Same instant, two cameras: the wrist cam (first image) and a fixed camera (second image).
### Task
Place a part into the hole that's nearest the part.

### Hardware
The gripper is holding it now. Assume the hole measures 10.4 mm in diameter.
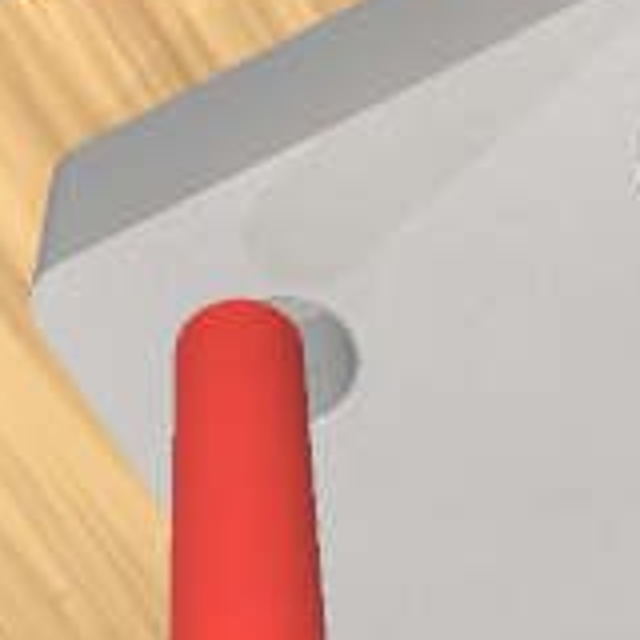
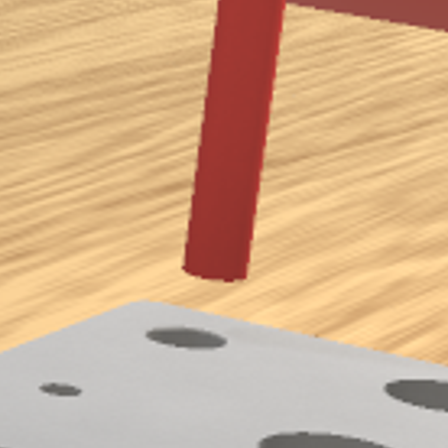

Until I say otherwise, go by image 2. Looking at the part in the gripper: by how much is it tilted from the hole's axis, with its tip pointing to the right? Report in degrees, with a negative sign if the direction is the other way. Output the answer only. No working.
-1
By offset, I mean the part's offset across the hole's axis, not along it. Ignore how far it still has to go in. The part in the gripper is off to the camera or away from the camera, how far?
Away from the camera, 5.8 mm.
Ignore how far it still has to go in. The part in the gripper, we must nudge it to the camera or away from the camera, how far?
To the camera, 5.8 mm.
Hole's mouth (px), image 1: (282, 366)
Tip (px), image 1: (239, 354)
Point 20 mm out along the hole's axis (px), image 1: (285, 541)
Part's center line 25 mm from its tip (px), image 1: (246, 596)
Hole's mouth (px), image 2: (185, 337)
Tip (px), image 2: (214, 272)
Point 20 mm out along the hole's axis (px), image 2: (204, 185)
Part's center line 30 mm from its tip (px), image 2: (246, 44)
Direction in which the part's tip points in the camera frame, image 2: [-0.11, 0.94, 0.33]
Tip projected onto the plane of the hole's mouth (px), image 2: (207, 329)
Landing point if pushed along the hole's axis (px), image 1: (240, 295)
